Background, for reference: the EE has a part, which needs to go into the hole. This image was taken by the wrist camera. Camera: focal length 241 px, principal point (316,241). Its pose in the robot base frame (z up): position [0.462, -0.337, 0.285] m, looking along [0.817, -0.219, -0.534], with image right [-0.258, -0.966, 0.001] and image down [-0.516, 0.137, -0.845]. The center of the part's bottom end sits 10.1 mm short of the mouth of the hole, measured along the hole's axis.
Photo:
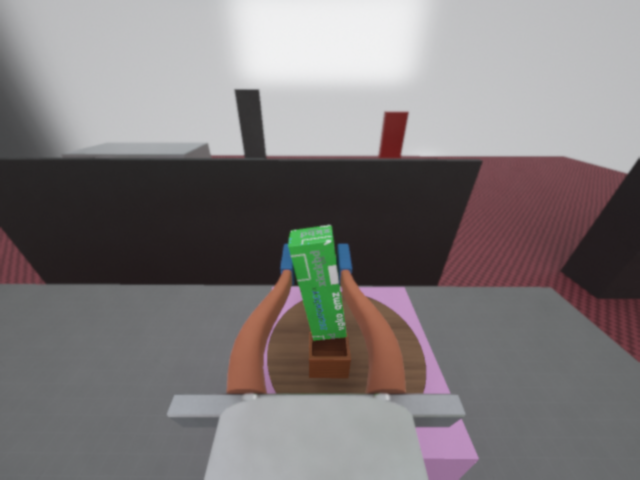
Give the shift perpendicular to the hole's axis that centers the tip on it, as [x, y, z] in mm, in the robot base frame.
[-4.1, 1.1, 0.0]
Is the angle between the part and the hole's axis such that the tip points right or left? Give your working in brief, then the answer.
Tip at (329,329)
50 mm back along its center line: (316,267)
If it were straight, that would be at (332,266)
The difference has a component of 15.4 px left
At about 1.92 px/mm, that's 15.4 / 1.92 = 8.0 mm
Its rear end leans asin(8.0 / 50) = 9° that way, so its tip points right
Final answer: Right
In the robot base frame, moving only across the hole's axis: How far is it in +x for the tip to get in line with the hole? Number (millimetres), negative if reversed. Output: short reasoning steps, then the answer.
Move right ≈ 0.4 mm, along [-0.34, -0.94, 0.00]
Move away from the camera ≈ -4.2 mm, along [0.94, -0.34, 0.00]
x: 0.4 × -0.34 + -4.2 × 0.94 = -4.1 mm
Final answer: -4.1
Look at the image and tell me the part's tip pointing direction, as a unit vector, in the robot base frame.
[-0.04, -0.16, -0.99]
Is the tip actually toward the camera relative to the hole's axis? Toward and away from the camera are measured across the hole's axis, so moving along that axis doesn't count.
No
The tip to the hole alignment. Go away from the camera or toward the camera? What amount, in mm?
Toward, 4.2 mm
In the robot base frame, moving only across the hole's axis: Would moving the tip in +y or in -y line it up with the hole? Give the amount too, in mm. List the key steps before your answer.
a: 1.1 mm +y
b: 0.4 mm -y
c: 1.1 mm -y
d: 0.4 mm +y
Move right ≈ 0.4 mm, along [-0.34, -0.94, 0.00]
Move away from the camera ≈ -4.2 mm, along [0.94, -0.34, 0.00]
y: 0.4 × -0.94 + -4.2 × -0.34 = 1.1 mm
Final answer: a
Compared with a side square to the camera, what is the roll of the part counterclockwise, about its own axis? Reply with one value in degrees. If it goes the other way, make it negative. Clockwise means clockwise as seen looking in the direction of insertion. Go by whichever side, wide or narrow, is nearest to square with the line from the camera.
-7
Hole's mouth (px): (329,344)
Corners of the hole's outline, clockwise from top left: (312,334), (345,334), (347,356), (311,356)
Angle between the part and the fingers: 98°
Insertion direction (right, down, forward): [0.00, 0.85, 0.53]
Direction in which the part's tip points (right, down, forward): [0.16, 0.84, 0.53]
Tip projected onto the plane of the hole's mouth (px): (328,339)
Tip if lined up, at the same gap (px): (329,334)
